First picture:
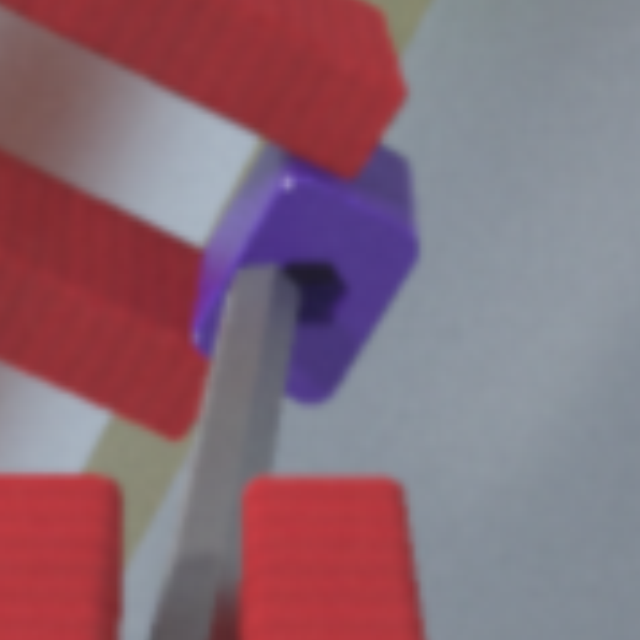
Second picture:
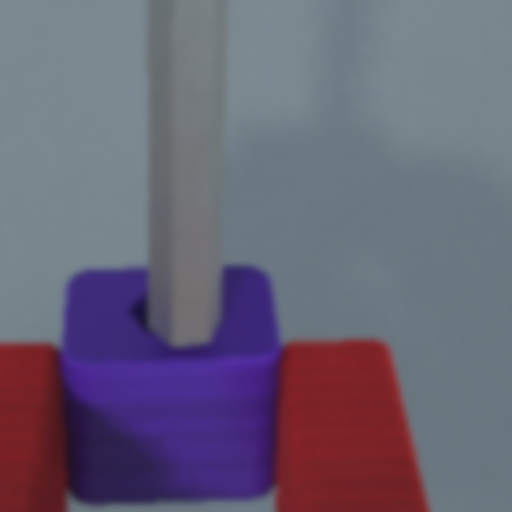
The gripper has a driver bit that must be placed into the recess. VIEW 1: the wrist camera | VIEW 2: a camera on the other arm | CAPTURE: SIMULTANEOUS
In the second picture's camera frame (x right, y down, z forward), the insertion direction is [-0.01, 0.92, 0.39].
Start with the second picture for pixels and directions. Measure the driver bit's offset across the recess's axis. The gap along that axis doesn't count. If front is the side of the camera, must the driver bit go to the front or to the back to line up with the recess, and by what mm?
To the back, 3.7 mm.
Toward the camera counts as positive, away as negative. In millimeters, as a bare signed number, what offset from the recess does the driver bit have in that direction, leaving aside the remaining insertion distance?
3.7
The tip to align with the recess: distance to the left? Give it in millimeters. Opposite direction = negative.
1.6
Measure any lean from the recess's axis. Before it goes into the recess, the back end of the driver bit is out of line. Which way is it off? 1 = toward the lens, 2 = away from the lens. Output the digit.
1
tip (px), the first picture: (263, 294)
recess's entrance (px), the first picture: (309, 293)
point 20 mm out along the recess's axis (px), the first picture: (306, 415)
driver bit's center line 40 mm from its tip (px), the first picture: (212, 560)
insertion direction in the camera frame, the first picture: [0.01, -0.27, 0.96]
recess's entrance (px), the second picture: (166, 309)
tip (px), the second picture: (184, 326)
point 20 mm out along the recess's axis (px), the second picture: (166, 119)
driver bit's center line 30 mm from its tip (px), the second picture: (187, 33)
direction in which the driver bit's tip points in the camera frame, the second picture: [-0.02, 0.90, 0.44]
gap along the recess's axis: 1.1 mm
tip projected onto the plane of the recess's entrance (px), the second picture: (184, 336)
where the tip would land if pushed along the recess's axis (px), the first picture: (263, 288)
